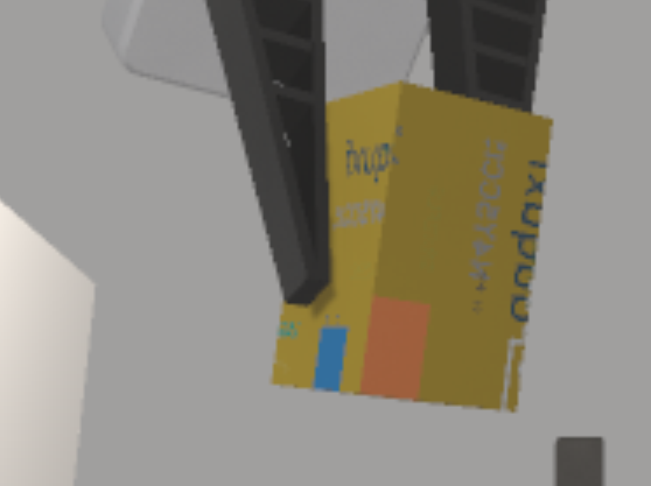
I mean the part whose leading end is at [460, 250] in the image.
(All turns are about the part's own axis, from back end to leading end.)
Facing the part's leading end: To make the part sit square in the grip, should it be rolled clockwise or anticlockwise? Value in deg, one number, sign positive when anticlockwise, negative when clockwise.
-2
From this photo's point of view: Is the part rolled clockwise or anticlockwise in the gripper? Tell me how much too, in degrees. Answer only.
Anticlockwise, 2°
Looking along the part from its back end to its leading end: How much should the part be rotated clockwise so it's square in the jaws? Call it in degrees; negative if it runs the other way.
-2
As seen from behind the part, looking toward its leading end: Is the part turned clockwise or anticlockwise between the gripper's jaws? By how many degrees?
Clockwise, 2°
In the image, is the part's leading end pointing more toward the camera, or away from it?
Toward
